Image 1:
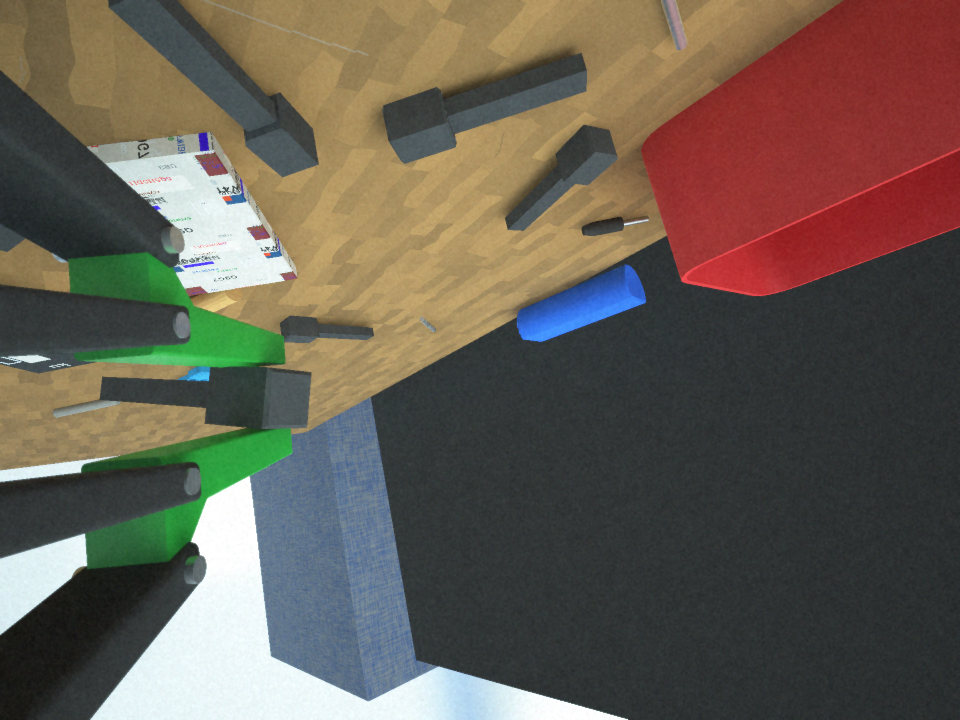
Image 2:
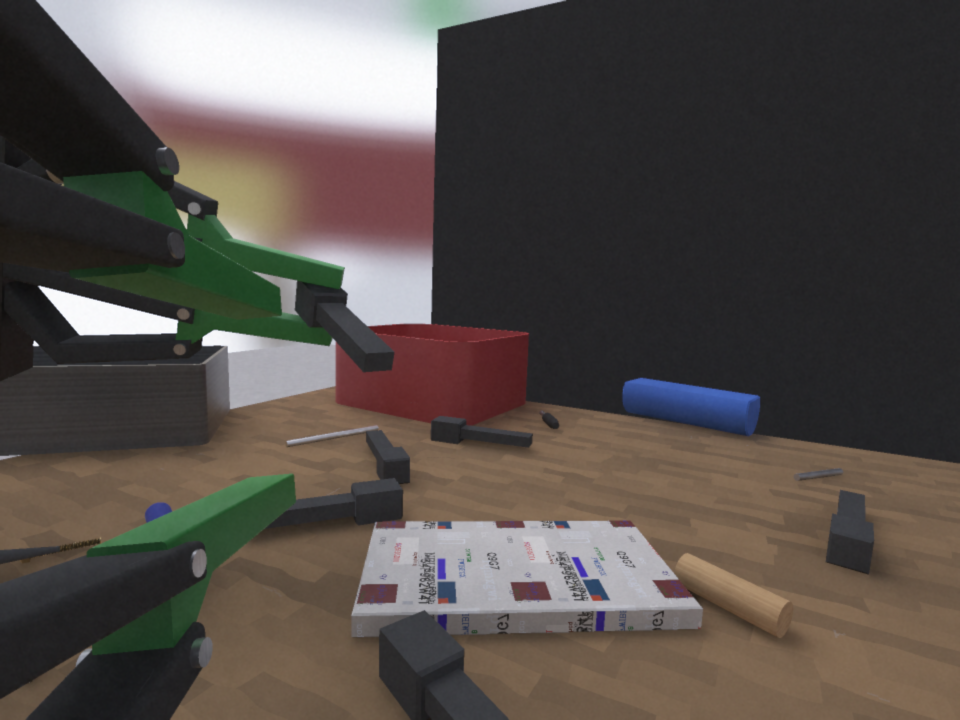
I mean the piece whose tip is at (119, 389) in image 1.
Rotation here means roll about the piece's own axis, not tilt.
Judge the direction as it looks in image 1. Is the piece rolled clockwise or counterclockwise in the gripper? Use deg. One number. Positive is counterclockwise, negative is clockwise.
-6.1
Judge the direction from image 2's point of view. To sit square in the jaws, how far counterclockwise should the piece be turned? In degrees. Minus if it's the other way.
-6.1
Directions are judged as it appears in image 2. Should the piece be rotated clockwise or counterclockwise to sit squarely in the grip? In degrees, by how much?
clockwise, 6.1°
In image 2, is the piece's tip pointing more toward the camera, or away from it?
toward
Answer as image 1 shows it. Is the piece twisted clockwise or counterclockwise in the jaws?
clockwise
